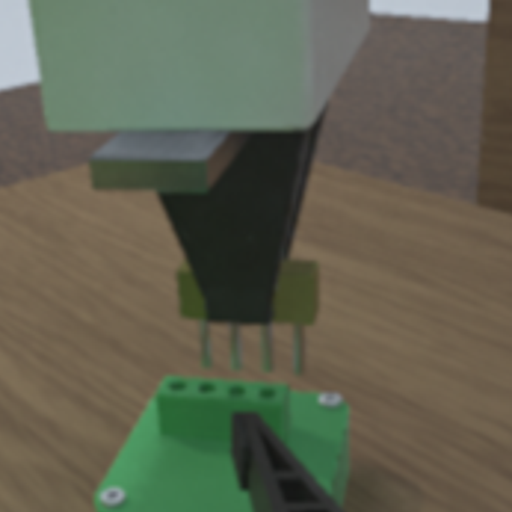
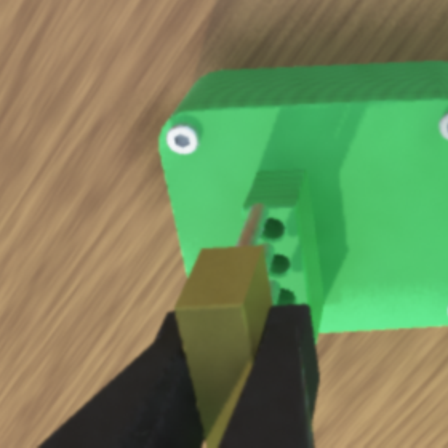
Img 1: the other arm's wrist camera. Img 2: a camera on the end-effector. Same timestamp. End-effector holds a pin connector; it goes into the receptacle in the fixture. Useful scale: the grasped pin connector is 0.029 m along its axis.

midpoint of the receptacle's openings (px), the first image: (221, 388)
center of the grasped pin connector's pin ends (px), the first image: (252, 368)
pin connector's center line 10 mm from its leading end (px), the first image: (250, 333)
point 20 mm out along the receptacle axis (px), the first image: (216, 319)
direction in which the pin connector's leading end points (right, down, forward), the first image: [0.10, 0.89, 0.44]
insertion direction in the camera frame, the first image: [0.10, 0.89, 0.44]
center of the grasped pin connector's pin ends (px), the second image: (268, 268)
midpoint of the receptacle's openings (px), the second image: (280, 282)
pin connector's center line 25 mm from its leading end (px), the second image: (233, 380)
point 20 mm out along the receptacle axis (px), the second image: (257, 363)
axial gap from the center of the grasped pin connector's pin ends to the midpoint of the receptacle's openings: 7 mm
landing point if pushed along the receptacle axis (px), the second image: (276, 245)
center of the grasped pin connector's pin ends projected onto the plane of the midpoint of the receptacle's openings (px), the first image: (254, 391)
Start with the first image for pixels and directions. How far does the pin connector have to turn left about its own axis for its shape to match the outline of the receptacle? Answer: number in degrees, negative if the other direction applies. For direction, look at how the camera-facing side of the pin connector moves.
0
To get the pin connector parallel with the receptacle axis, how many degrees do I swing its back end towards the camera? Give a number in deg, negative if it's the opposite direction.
0
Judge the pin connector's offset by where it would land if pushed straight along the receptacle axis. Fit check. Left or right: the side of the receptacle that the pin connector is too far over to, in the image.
Right
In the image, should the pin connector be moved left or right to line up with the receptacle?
Left
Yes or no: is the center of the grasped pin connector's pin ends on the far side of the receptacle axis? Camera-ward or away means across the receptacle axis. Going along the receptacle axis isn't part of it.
no
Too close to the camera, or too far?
Too close.
